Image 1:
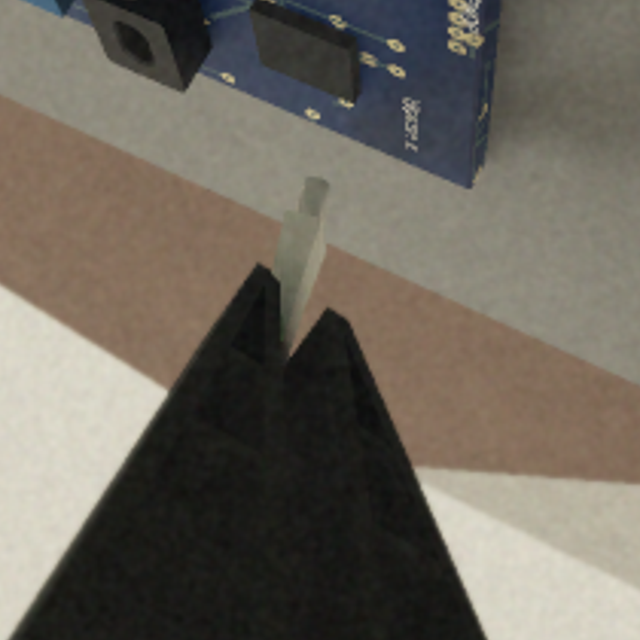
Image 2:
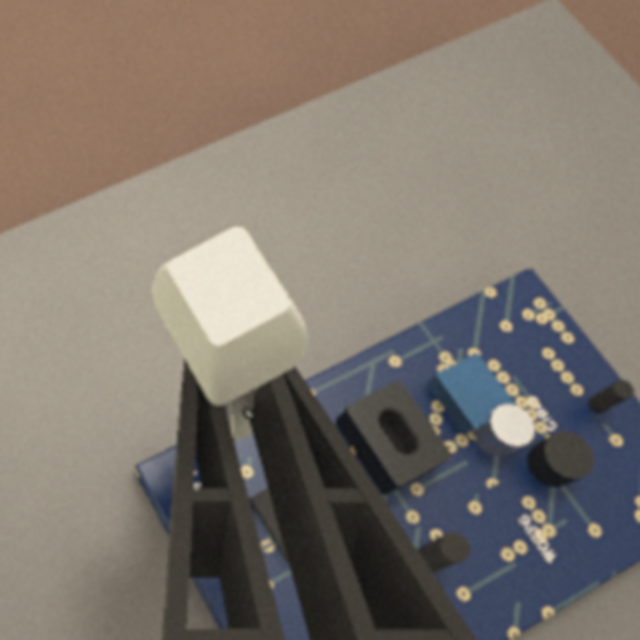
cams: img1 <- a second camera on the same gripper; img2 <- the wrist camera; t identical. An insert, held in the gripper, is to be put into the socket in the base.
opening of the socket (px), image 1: [134, 44]
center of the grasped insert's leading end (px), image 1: [318, 189]
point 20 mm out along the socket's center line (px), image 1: [34, 205]
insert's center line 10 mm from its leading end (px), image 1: [293, 273]
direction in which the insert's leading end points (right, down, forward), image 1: [0.27, -0.92, 0.27]
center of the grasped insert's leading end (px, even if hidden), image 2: [231, 415]
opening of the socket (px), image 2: [398, 431]
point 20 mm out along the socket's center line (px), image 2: [455, 383]
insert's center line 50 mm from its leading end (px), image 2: [227, 302]
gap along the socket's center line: 1.3 mm
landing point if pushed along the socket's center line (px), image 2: [229, 418]
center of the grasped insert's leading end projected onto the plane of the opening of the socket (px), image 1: [324, 179]
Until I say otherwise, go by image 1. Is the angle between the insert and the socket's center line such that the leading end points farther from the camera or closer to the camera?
farther
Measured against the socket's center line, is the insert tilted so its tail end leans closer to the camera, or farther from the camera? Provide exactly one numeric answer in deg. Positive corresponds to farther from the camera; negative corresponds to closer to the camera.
-5
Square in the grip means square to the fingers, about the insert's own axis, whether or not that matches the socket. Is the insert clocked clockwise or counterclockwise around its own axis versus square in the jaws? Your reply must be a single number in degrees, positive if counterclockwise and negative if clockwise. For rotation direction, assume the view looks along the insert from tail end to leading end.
26
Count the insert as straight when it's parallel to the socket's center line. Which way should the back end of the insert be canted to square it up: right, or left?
It should be canted left.
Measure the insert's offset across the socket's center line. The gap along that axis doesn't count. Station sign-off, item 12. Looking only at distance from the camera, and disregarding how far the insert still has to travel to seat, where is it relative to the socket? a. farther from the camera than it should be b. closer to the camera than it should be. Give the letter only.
a
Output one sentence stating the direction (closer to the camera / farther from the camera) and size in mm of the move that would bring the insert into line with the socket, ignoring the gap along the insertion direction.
Move it 4.2 mm closer to the camera.
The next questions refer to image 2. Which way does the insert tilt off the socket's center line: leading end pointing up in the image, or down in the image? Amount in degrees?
up, 6°
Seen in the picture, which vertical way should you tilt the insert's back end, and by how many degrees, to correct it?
Up, 6°
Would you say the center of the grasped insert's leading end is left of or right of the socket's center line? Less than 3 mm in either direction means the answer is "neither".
left
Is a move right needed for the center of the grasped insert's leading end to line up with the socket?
yes
